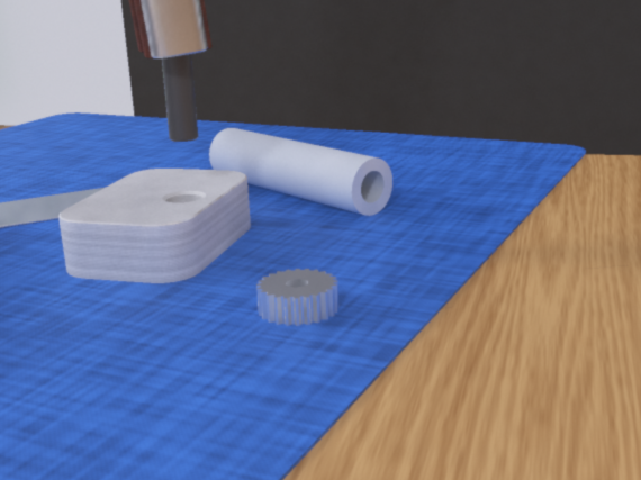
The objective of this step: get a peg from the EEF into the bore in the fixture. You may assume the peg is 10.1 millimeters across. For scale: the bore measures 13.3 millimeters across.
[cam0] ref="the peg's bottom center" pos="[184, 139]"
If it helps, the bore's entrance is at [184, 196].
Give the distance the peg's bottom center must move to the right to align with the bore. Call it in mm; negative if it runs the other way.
-2
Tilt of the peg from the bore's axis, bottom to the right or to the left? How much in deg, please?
0 degrees
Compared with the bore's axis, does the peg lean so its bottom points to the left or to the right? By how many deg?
0 degrees
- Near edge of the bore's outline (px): [184, 201]
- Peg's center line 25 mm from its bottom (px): [177, 66]
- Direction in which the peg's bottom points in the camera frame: [0.03, 0.95, 0.32]
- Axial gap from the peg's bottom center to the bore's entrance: 21 mm
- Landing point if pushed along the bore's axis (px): [189, 196]
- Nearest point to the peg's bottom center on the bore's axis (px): [178, 139]
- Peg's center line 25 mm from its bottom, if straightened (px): [176, 66]
